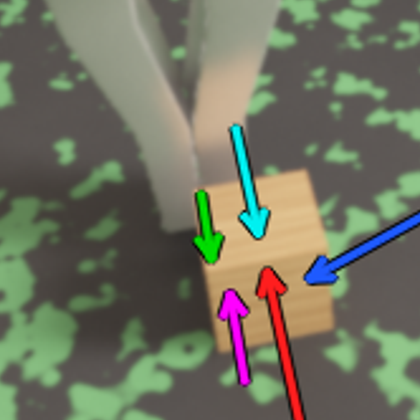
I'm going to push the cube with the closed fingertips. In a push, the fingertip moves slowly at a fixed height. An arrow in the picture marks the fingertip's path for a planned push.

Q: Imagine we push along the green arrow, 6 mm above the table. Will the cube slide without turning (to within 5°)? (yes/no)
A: no
